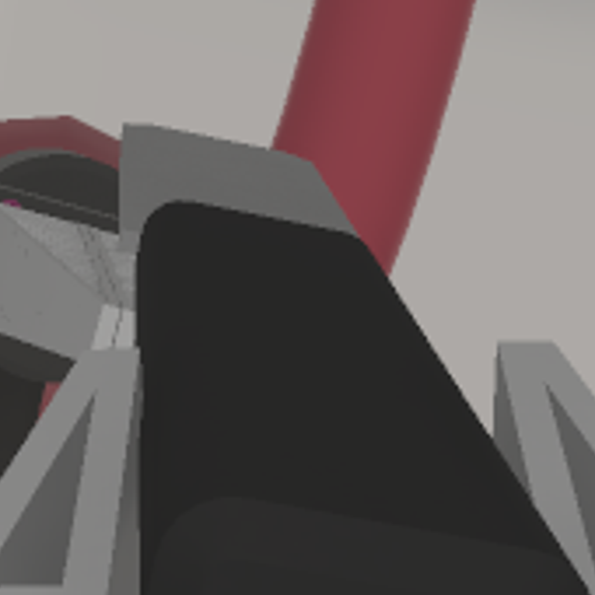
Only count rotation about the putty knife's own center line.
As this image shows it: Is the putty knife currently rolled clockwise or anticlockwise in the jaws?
clockwise

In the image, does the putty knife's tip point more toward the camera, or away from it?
away
